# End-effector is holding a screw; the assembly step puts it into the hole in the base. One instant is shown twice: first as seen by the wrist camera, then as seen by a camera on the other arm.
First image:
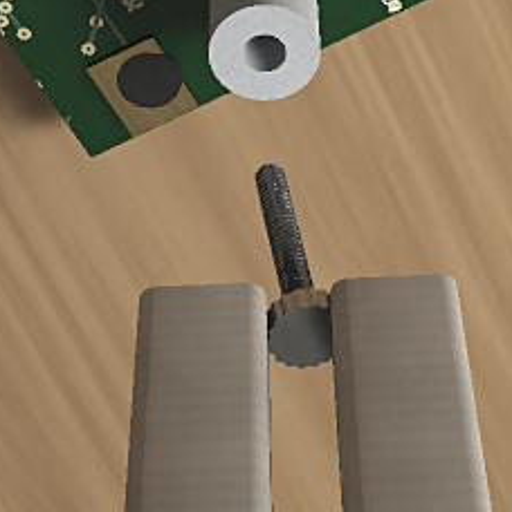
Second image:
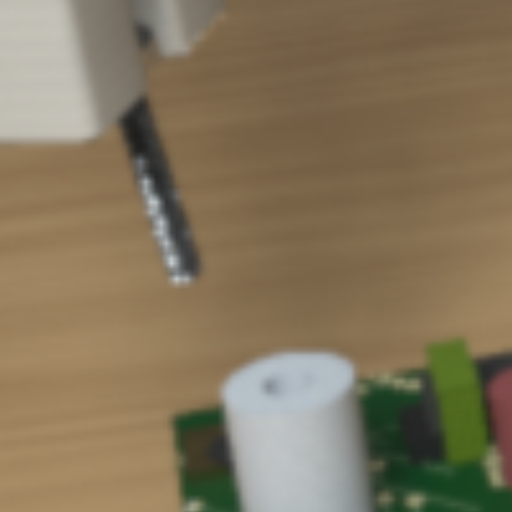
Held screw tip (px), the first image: (269,174)
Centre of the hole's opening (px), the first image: (264,53)
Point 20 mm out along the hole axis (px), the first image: (267,172)
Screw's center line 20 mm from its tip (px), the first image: (304,321)
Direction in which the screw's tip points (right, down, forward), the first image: [-0.16, -0.49, 0.86]
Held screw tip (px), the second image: (186,274)
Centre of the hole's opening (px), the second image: (288,383)
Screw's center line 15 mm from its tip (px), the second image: (135,119)
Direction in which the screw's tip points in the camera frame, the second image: [0.19, 0.86, 0.48]
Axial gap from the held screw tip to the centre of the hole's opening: 9.9 mm
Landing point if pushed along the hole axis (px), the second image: (205,380)
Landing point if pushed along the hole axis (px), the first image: (268,116)
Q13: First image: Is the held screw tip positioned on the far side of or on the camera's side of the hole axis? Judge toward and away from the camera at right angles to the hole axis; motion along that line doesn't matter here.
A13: Far side
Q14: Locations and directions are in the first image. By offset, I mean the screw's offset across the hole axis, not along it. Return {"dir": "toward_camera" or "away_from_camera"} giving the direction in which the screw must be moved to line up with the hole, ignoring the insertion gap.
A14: {"dir": "toward_camera"}
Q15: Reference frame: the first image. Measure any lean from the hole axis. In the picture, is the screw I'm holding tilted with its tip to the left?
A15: Yes
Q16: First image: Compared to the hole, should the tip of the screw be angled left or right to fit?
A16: Right.
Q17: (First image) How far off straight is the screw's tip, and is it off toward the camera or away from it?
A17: 4°, toward the camera
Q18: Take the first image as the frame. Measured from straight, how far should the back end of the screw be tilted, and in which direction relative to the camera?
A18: 4°, toward the camera
